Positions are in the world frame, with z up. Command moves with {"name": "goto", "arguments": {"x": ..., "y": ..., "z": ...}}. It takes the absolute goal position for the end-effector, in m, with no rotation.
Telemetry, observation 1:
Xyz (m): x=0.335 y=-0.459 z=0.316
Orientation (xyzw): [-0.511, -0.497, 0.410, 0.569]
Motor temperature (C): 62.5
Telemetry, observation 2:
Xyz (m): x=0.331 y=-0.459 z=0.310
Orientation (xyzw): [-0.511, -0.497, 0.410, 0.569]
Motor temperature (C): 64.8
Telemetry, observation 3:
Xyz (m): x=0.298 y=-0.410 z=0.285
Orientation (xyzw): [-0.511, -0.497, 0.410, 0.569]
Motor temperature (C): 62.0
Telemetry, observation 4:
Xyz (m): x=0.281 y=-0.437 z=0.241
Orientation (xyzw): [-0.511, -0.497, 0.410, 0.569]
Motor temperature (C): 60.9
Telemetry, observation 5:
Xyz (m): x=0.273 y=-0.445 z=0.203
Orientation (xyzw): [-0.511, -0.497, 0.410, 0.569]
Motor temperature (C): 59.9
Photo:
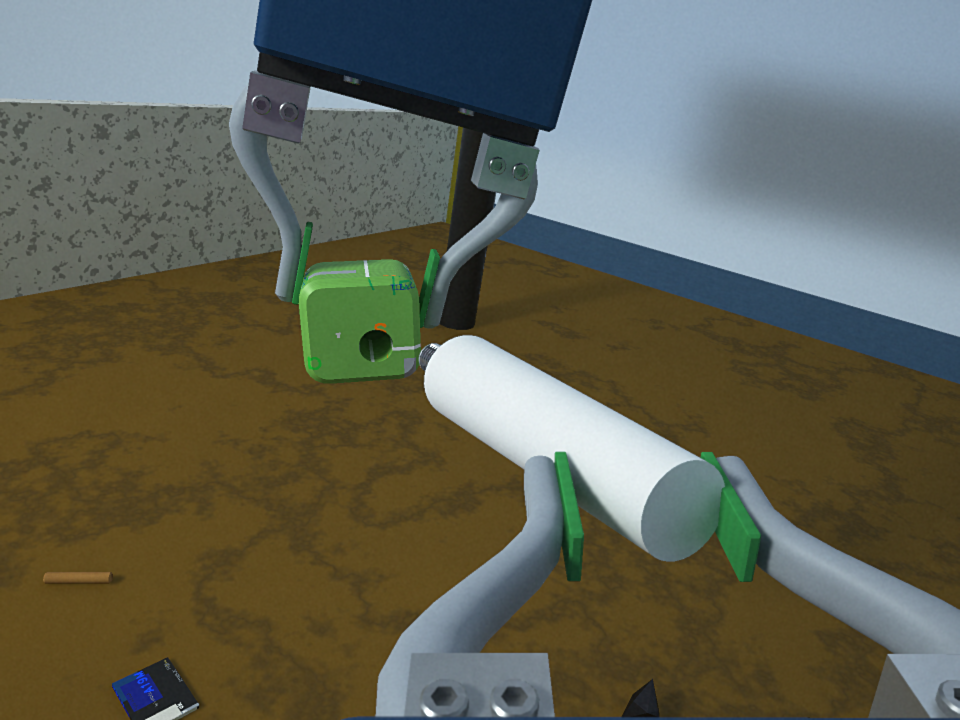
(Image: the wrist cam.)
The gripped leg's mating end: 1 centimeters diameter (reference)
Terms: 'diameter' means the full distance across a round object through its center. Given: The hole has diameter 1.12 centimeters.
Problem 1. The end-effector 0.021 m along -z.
{"name": "goto", "arguments": {"x": 0.273, "y": -0.445, "z": 0.182}}
